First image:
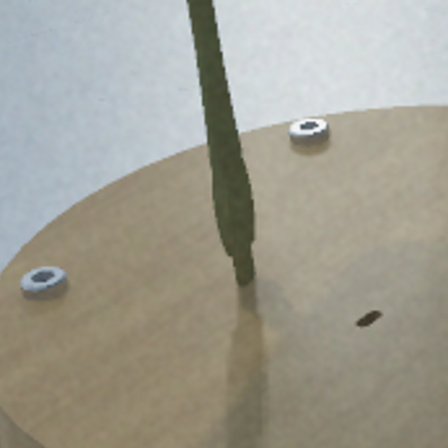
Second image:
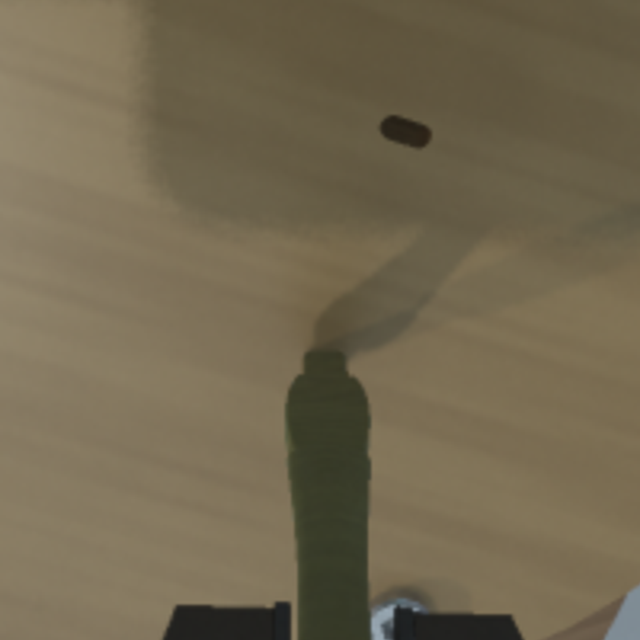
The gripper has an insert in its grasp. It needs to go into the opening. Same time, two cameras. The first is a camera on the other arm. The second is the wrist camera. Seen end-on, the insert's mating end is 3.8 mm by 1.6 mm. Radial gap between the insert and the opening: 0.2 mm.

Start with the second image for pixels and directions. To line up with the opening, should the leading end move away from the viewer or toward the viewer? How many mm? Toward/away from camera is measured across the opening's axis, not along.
Toward, 19.0 mm
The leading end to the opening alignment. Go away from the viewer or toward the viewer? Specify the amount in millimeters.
Toward, 19.0 mm
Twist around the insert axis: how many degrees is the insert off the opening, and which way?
17°, counterclockwise
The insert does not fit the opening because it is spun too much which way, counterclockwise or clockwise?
counterclockwise
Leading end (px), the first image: x=246, y=280
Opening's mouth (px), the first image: x=369, y=318
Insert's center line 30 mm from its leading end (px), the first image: x=211, y=68
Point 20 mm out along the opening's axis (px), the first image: x=351, y=176
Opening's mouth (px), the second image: x=405, y=132
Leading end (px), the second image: x=324, y=358
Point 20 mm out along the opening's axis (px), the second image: x=422, y=226
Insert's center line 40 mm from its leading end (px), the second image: x=335, y=634
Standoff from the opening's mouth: 0.2 mm
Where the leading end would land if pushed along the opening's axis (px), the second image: x=324, y=357
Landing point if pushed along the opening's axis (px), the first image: x=246, y=281
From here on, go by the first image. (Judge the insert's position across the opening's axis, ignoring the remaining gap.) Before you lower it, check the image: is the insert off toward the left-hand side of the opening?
Yes
